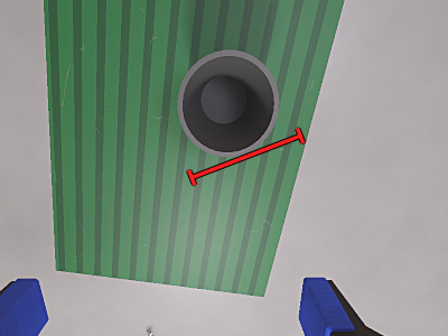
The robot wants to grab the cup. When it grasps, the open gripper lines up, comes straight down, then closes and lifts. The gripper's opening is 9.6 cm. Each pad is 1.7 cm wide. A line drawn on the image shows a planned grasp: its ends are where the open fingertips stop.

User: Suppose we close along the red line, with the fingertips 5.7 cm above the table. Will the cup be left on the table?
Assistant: Yes.
